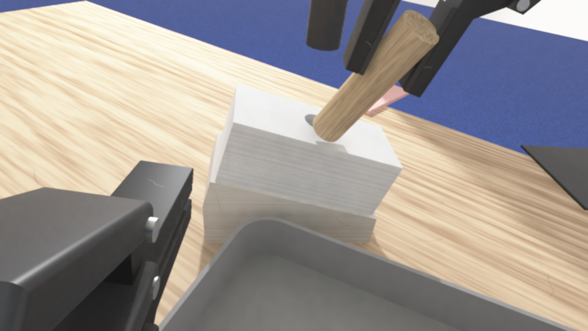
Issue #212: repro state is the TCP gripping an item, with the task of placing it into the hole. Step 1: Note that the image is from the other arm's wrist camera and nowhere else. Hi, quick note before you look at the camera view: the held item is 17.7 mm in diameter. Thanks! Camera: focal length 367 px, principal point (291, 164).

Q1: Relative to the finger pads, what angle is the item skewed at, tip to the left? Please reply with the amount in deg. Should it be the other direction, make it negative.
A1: 7

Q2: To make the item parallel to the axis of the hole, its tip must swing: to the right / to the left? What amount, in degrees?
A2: right, 12 degrees

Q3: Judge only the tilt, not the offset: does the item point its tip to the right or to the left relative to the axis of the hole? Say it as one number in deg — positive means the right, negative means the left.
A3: -12

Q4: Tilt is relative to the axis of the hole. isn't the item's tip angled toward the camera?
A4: no

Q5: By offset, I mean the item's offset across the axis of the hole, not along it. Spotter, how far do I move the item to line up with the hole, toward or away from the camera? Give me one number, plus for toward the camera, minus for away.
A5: -10 mm

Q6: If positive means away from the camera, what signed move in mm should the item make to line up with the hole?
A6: +10 mm

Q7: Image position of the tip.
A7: (326, 128)

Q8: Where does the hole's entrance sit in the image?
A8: (319, 122)

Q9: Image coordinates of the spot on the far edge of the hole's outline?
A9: (321, 117)

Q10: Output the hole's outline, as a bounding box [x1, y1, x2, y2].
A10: [304, 114, 333, 131]

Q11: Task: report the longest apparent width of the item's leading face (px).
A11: 32 px

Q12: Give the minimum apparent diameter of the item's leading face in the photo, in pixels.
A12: 22 px

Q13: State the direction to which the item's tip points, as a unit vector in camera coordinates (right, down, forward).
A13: [-0.43, 0.46, 0.78]

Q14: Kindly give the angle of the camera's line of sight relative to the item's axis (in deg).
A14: 47 degrees

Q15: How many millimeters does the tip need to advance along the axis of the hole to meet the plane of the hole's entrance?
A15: 4 mm

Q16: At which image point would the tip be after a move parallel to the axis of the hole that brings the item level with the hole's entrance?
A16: (324, 133)
